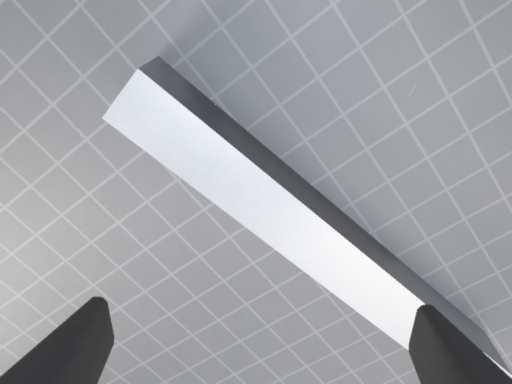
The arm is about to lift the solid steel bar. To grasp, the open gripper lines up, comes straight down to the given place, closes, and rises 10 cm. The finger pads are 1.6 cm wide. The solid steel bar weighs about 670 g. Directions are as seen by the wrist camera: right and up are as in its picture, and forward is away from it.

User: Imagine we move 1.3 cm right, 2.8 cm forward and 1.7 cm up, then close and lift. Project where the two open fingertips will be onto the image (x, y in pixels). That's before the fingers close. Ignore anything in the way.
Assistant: (184, 238) and (420, 243)

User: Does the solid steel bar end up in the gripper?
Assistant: No.
